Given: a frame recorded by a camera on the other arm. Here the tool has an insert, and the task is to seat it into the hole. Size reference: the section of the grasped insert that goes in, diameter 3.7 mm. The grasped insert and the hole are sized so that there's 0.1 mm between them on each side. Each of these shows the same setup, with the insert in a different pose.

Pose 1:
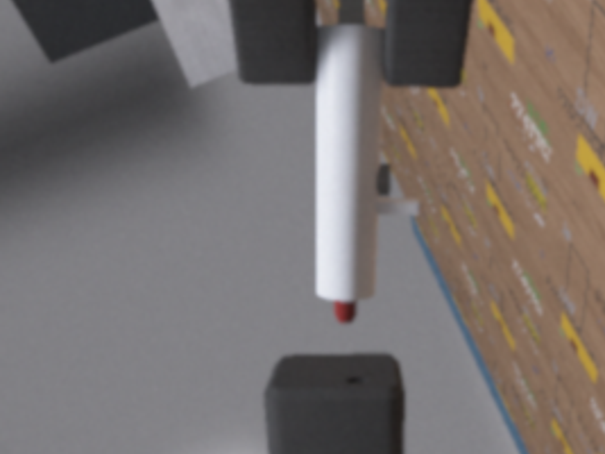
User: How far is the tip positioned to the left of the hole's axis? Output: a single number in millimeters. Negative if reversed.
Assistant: 1.6
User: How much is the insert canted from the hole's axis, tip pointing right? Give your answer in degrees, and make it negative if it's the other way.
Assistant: -3
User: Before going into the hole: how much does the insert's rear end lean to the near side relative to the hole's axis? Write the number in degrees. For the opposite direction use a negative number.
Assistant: 4
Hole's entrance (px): (356, 380)

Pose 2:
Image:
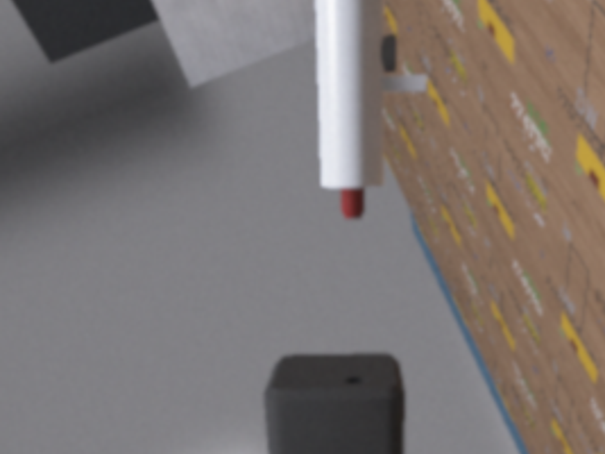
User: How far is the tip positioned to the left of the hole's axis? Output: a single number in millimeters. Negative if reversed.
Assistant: 0.0
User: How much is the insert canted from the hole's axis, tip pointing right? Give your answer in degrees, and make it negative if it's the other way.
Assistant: -1
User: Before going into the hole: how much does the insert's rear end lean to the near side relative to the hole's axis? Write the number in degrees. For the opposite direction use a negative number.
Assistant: 0
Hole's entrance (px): (356, 380)

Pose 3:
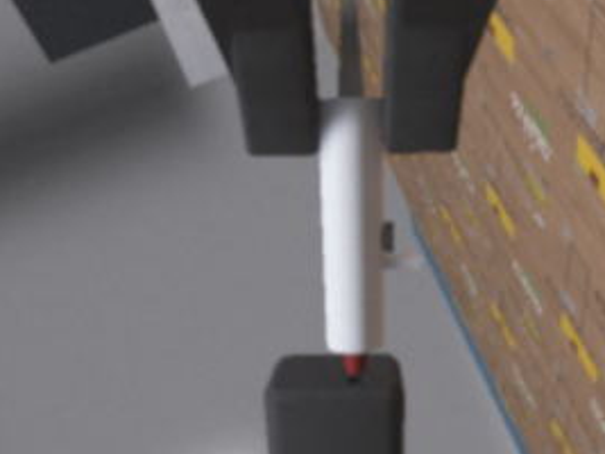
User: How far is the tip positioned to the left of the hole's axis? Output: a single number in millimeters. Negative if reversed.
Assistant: 0.0
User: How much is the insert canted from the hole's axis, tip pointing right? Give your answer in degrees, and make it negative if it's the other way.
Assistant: 0
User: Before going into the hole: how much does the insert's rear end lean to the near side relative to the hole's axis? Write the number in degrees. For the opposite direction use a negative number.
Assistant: 0
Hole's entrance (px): (356, 380)

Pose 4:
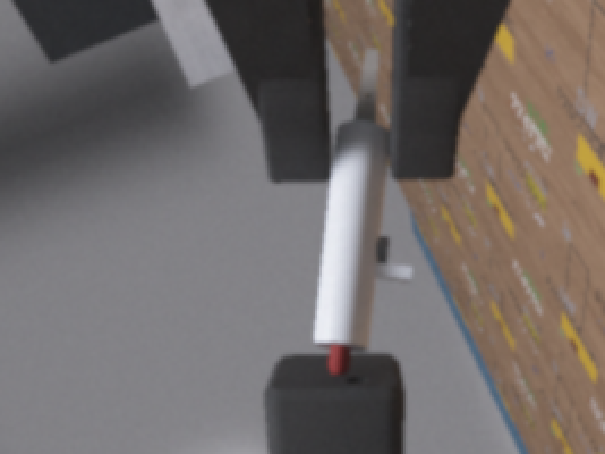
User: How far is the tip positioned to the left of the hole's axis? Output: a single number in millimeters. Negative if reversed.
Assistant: 3.1
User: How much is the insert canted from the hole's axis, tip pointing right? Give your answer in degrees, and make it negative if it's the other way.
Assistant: -8
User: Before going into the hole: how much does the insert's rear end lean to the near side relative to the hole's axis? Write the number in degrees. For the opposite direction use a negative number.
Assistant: -23
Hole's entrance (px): (356, 380)

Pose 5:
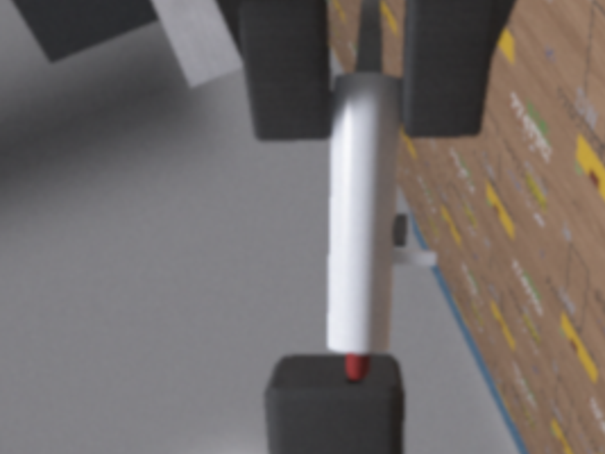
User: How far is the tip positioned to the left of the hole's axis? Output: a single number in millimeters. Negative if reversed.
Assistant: -0.2
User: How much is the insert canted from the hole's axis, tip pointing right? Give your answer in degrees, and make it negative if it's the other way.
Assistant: -3
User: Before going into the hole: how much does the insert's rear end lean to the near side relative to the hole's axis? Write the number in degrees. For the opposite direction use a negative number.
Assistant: -5
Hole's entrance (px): (356, 380)

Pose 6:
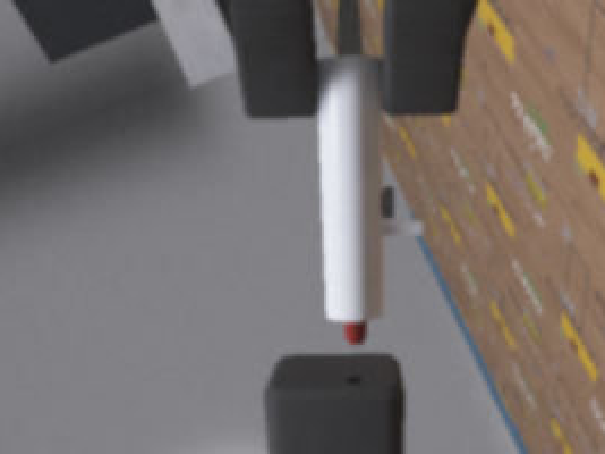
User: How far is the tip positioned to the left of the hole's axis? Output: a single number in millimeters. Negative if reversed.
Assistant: 0.0
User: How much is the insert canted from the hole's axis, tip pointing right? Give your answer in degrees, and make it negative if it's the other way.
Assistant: 0
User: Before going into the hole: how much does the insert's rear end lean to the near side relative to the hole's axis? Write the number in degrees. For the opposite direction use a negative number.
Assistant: -1
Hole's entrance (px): (356, 380)

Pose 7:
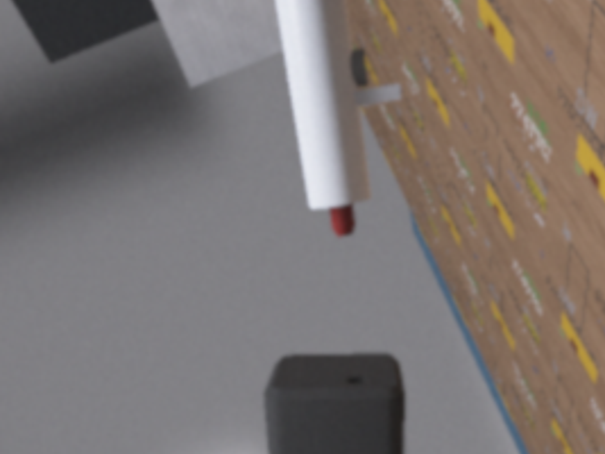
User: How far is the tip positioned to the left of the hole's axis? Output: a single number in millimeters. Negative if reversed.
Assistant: 1.3
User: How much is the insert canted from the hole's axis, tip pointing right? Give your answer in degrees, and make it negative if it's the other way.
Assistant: 7
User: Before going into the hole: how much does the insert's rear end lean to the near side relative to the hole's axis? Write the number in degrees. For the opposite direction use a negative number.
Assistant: 0
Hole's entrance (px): (356, 380)

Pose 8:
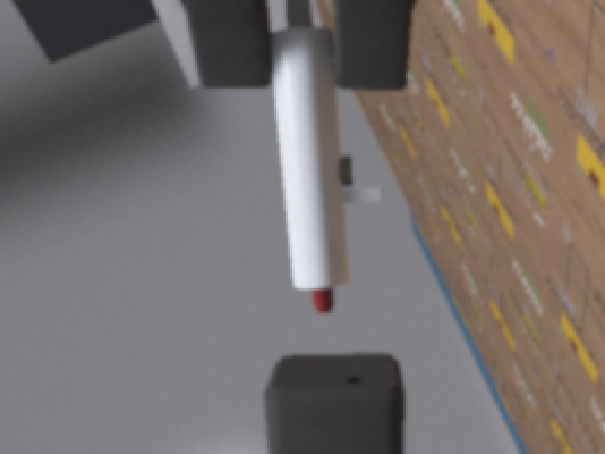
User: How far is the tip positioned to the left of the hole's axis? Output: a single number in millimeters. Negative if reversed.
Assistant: 5.1
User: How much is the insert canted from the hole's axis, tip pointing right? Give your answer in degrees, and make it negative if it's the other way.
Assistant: 3
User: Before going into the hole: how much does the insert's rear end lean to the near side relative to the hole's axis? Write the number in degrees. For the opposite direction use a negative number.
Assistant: -2
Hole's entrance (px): (356, 380)
